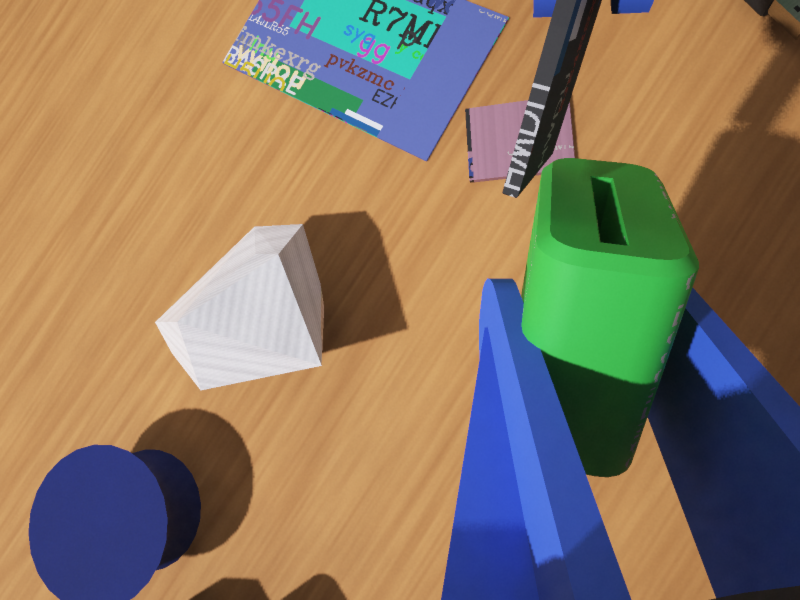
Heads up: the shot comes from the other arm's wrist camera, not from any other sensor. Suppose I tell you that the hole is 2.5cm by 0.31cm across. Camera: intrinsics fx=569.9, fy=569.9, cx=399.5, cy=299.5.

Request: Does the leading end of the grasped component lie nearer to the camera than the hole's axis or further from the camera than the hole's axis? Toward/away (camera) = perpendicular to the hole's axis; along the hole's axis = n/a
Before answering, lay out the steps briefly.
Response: Leading end at x=529, y=172, hole at x=607, y=206
Gap along the axis ≈ 2.3 mm
Pushed straight in, it lands at x=527, y=186
Its miss has a component of 8.2 px further from the camera
Scale that way ≈ 2.38 px/mm
Offset = 8.2 / 2.38 = 3.4 mm
Answer: Further
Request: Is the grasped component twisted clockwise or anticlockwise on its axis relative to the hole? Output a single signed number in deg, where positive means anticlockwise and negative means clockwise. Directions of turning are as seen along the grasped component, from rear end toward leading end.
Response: -11
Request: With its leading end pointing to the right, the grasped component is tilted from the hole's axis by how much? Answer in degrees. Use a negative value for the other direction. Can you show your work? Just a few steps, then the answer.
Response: Leading end at x=529, y=172
20 mm back along its center line: x=574, y=25
If it were straight, that would be at x=553, y=22
The difference has a component of 21.5 px to the right
At about 7.92 px/mm, that's 21.5 / 7.92 = 2.7 mm
Its rear end leans asin(2.7 / 20) = 8° that way, so its leading end points to the left
Answer: -8
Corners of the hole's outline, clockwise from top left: x=591, y=176, x=611, y=178, x=627, y=245, x=600, y=241
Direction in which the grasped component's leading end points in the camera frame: [-0.16, 0.82, 0.54]
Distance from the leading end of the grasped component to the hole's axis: 12.0 mm
